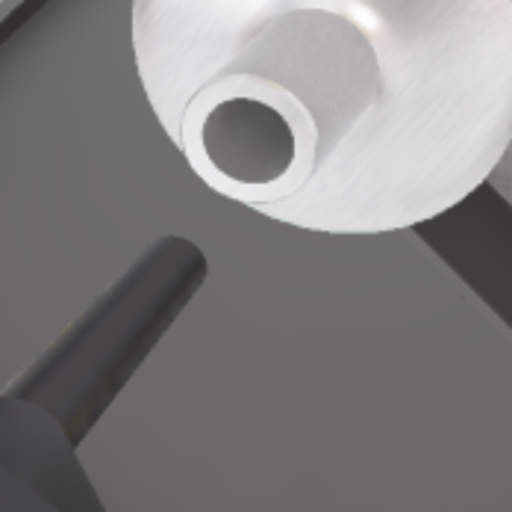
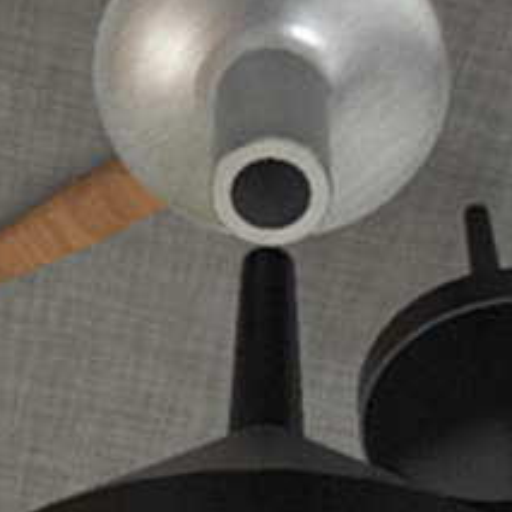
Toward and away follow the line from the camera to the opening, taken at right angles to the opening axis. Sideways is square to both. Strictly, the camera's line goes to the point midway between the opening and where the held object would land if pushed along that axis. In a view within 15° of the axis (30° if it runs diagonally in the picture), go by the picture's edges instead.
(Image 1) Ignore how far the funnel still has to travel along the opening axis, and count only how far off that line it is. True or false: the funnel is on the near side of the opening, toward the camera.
False
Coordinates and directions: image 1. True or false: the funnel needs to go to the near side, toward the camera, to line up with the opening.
True
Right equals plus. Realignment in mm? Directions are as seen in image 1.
-3 mm
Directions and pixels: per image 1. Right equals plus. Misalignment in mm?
3 mm
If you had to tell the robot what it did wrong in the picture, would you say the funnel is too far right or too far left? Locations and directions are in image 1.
I'd say it's too far right.
